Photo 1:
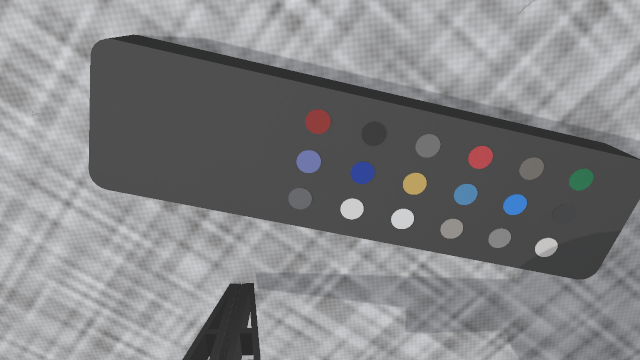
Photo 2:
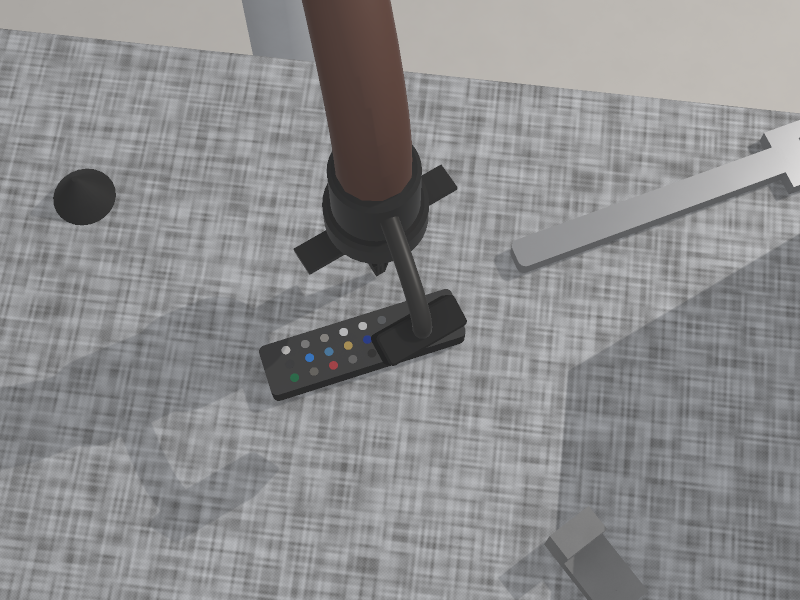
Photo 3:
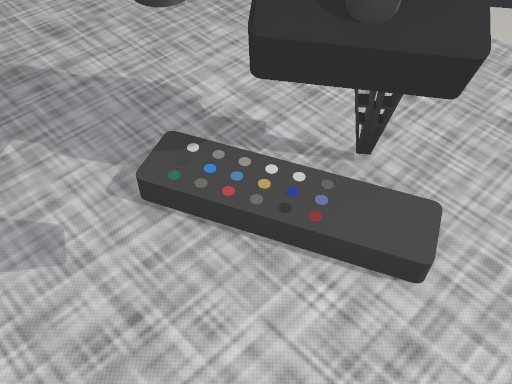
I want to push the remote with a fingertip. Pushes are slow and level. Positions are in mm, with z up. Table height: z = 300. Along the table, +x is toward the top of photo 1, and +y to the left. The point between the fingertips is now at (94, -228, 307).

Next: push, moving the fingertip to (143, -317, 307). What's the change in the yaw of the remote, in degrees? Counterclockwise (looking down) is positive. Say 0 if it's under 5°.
21
